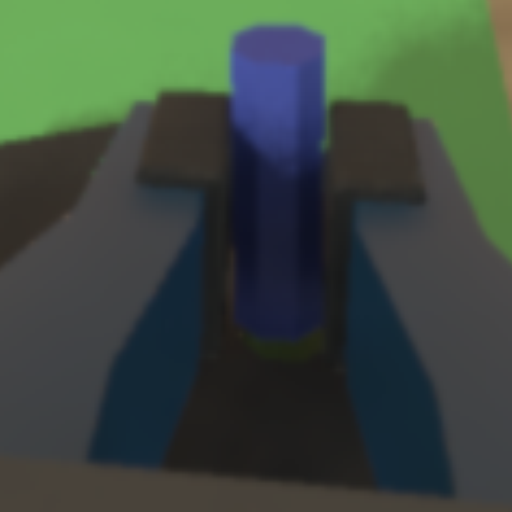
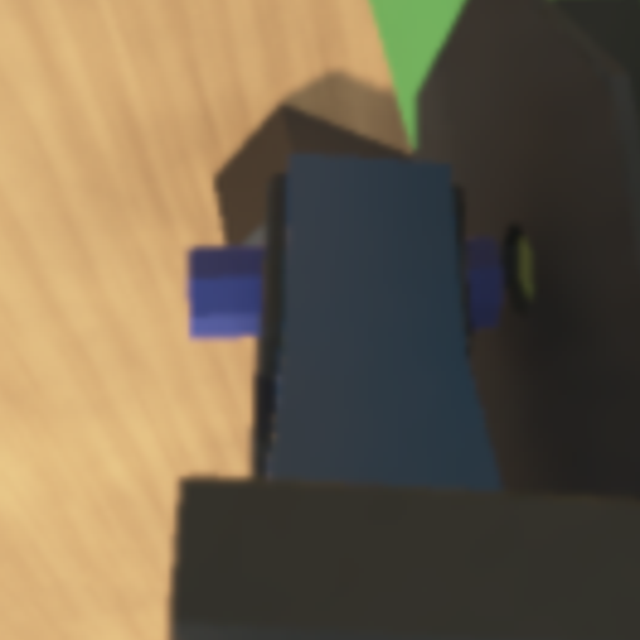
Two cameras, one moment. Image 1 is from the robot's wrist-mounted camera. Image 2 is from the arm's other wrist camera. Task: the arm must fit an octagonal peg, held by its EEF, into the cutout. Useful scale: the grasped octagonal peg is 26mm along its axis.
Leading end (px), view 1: (278, 311)
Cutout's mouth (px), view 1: (284, 327)
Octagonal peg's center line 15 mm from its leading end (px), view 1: (278, 162)
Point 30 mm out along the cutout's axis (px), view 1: (294, 38)
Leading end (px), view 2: (491, 281)
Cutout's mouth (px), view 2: (516, 269)
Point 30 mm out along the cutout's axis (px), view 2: (172, 301)
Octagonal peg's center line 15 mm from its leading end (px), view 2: (318, 288)
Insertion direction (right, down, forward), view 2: [0.99, -0.10, 0.14]
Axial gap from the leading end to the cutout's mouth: 2.4 mm
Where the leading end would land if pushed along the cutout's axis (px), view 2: (517, 279)
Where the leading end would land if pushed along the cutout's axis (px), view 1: (277, 332)
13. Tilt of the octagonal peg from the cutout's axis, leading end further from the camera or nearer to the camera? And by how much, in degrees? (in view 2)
4° nearer
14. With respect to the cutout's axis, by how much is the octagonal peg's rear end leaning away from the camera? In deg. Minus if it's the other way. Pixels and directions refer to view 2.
4
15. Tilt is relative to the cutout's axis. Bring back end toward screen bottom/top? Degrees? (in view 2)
Toward screen bottom, 3°
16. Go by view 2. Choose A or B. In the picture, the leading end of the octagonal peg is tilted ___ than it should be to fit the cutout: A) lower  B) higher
A
